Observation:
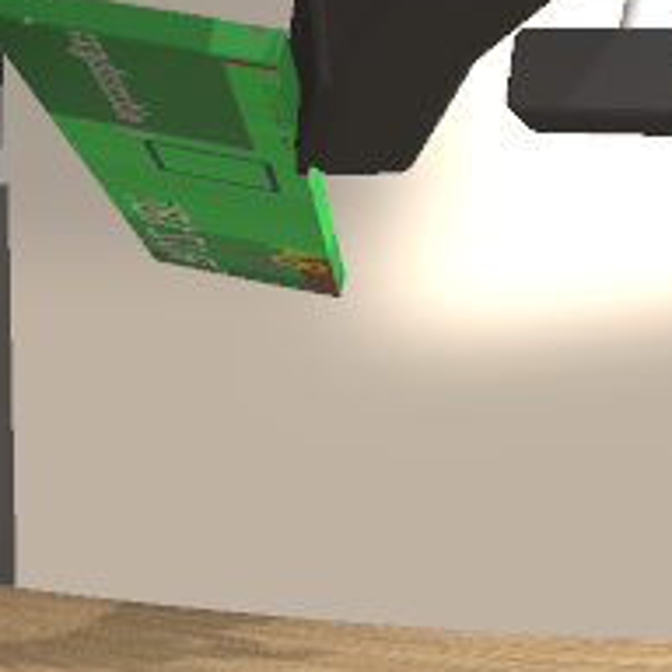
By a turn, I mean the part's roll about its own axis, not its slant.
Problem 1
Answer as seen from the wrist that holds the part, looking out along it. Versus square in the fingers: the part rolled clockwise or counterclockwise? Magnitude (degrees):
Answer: 15° clockwise
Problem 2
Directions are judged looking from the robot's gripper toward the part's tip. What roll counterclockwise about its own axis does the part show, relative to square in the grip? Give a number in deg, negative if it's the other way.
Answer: -15
